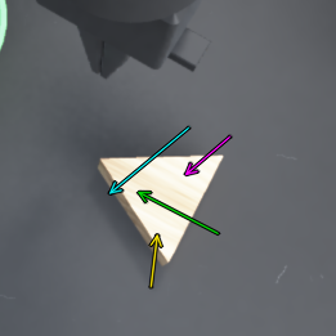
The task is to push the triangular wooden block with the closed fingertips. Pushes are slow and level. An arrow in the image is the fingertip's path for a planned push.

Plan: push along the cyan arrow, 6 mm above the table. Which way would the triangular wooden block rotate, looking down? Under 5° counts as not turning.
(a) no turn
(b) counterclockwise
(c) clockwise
b
